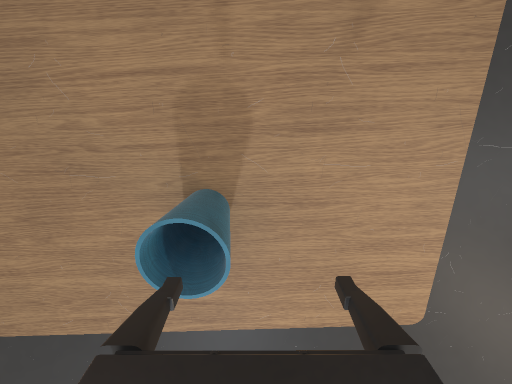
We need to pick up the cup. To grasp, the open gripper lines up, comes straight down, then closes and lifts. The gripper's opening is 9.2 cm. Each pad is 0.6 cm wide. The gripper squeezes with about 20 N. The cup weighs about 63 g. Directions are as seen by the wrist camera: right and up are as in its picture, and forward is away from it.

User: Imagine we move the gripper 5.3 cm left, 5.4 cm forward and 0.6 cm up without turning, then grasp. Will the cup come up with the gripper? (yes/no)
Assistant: yes

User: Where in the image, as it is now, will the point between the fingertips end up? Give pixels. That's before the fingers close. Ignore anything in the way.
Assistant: (193, 250)
